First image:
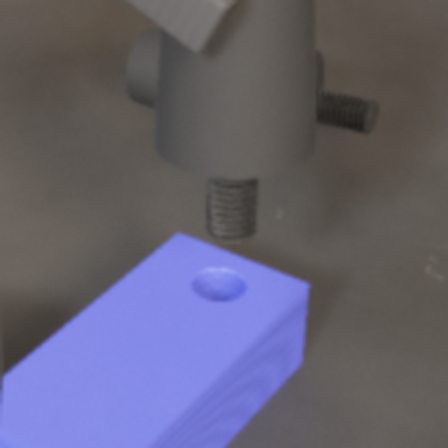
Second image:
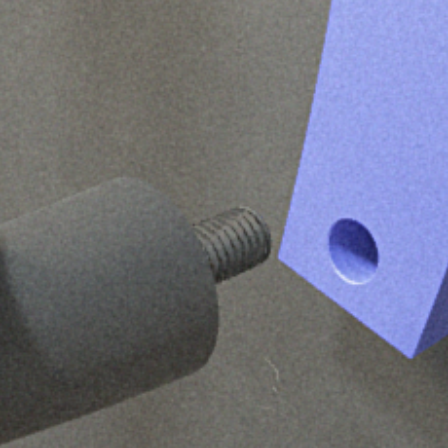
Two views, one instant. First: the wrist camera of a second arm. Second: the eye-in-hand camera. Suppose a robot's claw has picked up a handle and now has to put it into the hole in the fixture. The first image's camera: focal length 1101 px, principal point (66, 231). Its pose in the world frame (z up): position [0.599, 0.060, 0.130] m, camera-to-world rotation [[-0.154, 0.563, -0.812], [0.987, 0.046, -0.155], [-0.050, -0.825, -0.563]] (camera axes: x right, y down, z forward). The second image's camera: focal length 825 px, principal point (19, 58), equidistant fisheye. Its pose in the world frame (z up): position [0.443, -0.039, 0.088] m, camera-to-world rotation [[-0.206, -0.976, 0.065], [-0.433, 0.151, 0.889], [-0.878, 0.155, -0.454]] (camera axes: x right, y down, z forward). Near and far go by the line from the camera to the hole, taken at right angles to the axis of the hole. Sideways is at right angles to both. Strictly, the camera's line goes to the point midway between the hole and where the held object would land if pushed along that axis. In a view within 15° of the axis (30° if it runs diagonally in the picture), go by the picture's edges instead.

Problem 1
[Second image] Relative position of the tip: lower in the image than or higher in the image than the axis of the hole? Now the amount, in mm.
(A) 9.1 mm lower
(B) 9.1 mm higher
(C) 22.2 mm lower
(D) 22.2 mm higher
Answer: B
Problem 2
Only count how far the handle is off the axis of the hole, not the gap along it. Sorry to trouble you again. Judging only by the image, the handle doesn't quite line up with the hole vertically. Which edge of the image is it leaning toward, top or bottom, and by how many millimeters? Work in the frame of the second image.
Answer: Top, 9.1 mm
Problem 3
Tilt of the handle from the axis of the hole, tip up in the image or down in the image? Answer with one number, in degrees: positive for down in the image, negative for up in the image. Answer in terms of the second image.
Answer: -2
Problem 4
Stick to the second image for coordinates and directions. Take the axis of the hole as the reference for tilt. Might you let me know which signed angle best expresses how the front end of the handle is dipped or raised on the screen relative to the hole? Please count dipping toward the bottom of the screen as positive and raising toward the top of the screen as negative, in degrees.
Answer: -2°
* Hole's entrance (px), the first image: (219, 284)
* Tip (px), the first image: (231, 231)
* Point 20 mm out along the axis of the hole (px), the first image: (221, 206)
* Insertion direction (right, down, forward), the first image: [0.05, 0.83, 0.56]
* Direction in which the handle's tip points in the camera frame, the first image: [0.05, 0.84, 0.53]
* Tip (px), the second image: (250, 234)
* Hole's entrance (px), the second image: (351, 251)
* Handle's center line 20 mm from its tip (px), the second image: (149, 277)
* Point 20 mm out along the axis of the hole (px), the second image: (269, 290)
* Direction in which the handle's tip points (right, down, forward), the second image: [0.87, -0.19, 0.46]
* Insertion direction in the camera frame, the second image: [0.88, -0.15, 0.45]
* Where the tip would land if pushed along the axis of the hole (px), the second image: (334, 201)
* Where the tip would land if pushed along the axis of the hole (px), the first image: (227, 310)
